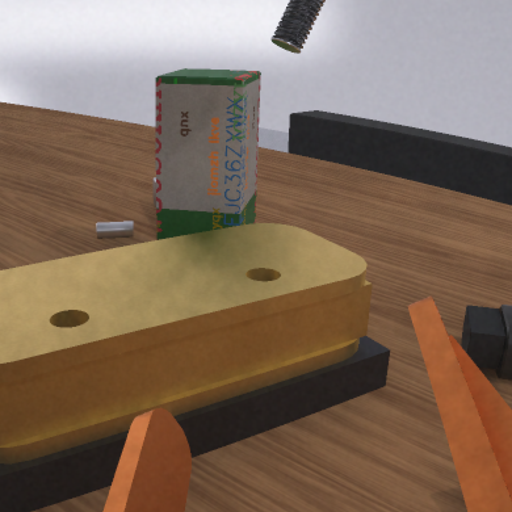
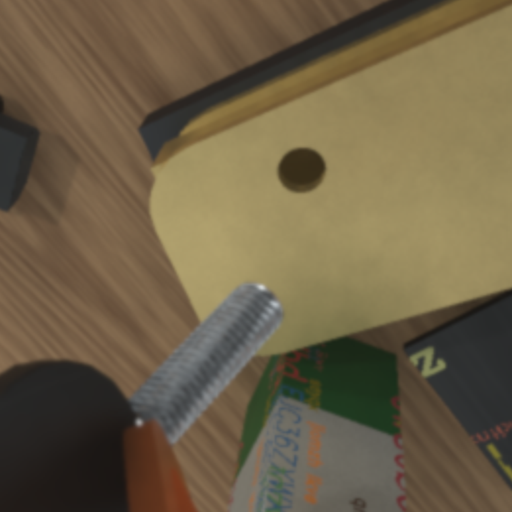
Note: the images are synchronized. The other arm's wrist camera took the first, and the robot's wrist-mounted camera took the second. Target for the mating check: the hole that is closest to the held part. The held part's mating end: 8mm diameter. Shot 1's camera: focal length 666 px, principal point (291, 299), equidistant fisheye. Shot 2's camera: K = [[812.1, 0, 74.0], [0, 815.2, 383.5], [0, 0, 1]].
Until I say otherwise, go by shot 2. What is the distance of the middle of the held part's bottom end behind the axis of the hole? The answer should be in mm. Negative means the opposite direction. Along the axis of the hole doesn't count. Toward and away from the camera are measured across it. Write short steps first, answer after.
Shot 2: tip at (258, 305), hole at (301, 170)
Shot 1: tip at (285, 46), hole at (263, 274)
Let g be the gap along the axis, d the offset away from shot 2's camera, and s the offset to the right in shot 2
s ≈ -2.8 mm
In shot 2 it looks 18.2 mm out along the axis: 0.35 g + 0.94 d + 0.02 s = 18.2
In shot 1 it looks 53.2 mm out along the axis: 0.93 g + 0.38 d - 0.03 s = 53.2
Solving: g = 58.0 mm, d = -2.2 mm
=> -2.2
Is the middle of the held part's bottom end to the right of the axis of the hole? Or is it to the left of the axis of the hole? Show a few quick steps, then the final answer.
Tip at (258, 305), hole at (301, 170)
Gap along the axis ≈ 58.3 mm
Pushed straight in, it lands at (288, 157)
Its miss has a component of 15.1 px to the left
Scale that way ≈ 5.3 px/mm
Offset = 15.1 / 5.3 = 2.8 mm
=> left
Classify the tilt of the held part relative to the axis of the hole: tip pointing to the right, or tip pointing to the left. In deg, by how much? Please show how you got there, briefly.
Tip at (258, 305)
30 mm back along its center line: (129, 444)
If it were straight, that would be at (231, 440)
The difference has a component of 103.5 px to the left
At about 8.85 px/mm, that's 103.5 / 8.85 = 11.7 mm
Its tail end leans asin(11.7 / 30) = 23° that way, so its tip points to the right
=> 23 degrees right
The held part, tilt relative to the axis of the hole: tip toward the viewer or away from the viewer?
toward
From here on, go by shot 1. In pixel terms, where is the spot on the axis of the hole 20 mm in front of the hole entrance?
(266, 200)
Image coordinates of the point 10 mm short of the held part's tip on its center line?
(303, 9)
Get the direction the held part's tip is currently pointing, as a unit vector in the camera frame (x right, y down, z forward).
[-0.41, 0.90, 0.15]
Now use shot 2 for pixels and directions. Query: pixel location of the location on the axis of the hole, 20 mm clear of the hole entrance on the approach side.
(295, 211)
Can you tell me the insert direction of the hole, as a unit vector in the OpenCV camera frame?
[0.28, -0.56, 0.78]
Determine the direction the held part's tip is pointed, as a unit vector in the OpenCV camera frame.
[0.63, -0.60, 0.50]
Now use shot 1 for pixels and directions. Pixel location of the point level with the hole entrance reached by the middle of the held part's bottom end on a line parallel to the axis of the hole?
(274, 277)
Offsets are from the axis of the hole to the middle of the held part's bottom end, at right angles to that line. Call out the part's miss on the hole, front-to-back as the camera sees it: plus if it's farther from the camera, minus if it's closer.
-2.0 mm
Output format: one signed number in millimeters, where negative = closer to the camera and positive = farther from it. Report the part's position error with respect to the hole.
-2.0
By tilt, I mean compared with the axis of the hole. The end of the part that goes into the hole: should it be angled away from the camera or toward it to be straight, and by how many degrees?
Away from the camera, 14°
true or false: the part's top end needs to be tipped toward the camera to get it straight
true
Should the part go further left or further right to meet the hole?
left
